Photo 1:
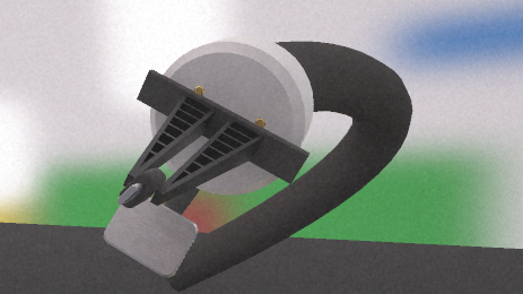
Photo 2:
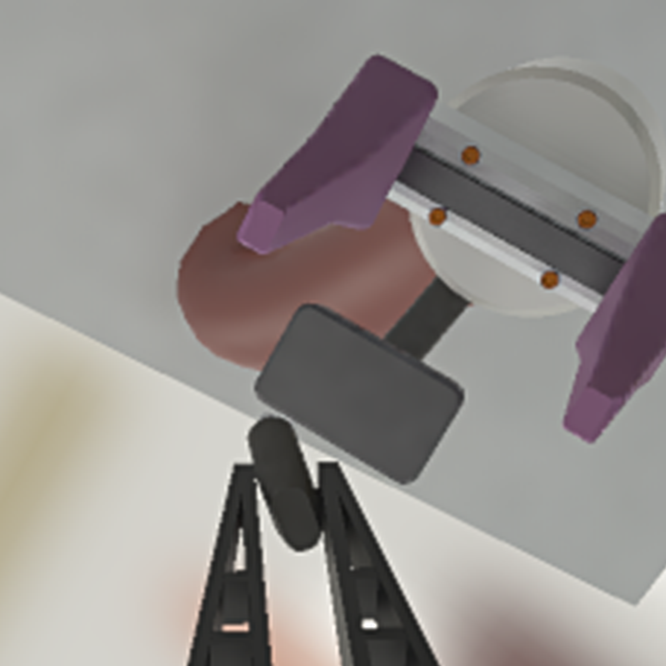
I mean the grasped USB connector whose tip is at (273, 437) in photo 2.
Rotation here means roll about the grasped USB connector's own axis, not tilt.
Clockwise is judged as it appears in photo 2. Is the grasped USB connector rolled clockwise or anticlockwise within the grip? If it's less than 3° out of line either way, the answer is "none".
anticlockwise
